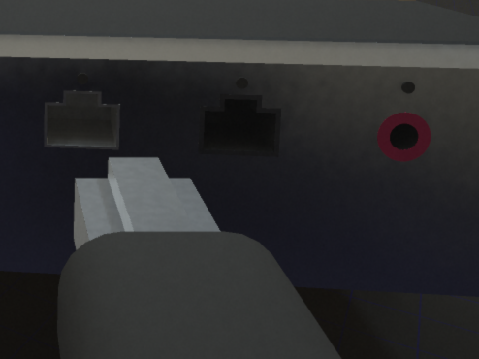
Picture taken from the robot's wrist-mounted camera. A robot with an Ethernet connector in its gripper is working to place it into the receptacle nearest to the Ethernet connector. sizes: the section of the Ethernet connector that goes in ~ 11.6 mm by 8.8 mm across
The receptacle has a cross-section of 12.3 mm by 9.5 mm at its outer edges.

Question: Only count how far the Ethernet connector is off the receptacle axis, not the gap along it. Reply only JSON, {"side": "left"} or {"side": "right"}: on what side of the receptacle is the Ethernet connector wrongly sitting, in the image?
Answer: {"side": "right"}
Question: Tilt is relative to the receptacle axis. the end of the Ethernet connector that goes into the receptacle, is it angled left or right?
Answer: left
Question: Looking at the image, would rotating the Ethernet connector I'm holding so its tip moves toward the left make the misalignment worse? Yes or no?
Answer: Yes
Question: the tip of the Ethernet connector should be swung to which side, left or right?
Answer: right
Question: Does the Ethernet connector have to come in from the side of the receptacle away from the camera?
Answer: No
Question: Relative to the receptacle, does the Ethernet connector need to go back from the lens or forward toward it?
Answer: Back from the lens, 7.3 mm.
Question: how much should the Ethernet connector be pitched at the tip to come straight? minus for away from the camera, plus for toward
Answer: -6°
